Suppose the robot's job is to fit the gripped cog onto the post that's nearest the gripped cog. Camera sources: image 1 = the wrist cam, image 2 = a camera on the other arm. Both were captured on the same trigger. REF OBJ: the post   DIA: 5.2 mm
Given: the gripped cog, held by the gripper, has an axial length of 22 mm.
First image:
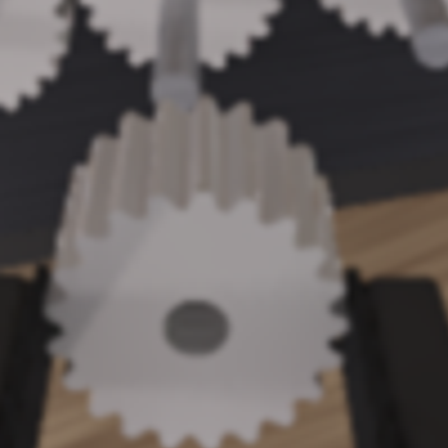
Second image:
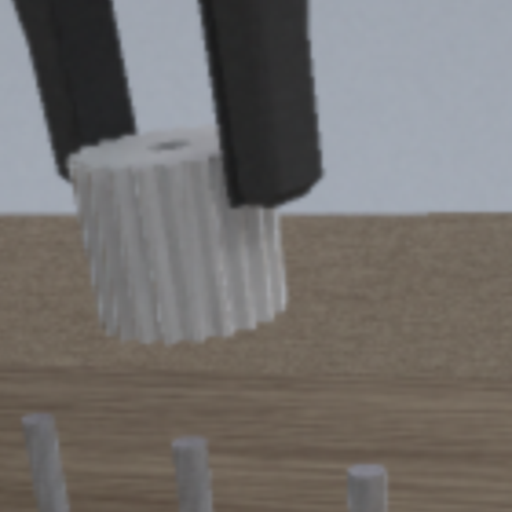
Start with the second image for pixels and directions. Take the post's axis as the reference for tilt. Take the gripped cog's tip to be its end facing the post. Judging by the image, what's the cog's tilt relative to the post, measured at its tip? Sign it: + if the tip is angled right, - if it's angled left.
4°

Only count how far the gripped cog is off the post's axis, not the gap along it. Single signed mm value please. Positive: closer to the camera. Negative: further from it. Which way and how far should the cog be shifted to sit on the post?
6.0

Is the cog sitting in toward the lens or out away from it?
out

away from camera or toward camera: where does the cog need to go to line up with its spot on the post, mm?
toward camera, 6.0 mm

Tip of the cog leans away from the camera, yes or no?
Yes

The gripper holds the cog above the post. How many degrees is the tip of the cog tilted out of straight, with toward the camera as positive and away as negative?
-4°

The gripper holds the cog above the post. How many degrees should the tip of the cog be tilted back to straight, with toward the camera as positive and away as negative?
+4°

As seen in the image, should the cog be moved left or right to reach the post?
Left

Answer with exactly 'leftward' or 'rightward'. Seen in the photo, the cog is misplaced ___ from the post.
rightward
